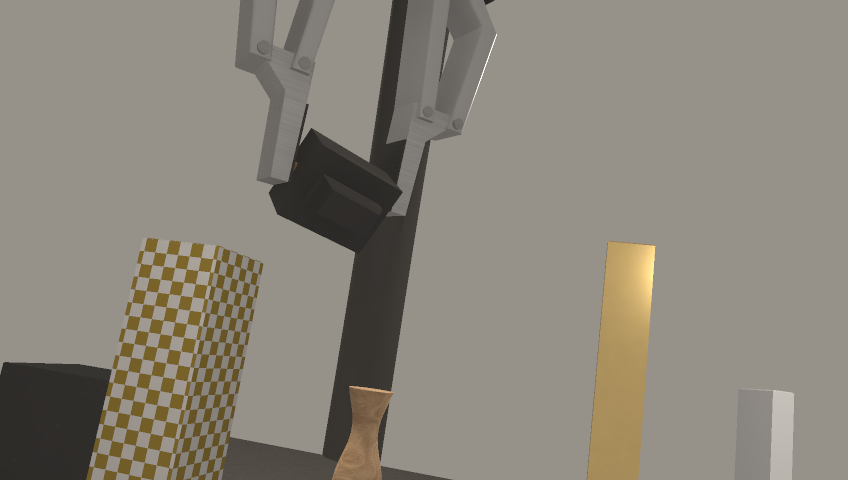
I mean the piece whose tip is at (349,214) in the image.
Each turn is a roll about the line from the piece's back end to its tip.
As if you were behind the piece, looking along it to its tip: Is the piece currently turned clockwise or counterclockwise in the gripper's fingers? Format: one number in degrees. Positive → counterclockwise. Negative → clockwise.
12

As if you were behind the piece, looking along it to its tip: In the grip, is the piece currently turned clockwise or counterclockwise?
Counterclockwise

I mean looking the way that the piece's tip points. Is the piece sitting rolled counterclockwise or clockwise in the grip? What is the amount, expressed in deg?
12° counterclockwise

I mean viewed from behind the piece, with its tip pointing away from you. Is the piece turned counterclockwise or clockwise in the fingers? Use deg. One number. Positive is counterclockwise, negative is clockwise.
12
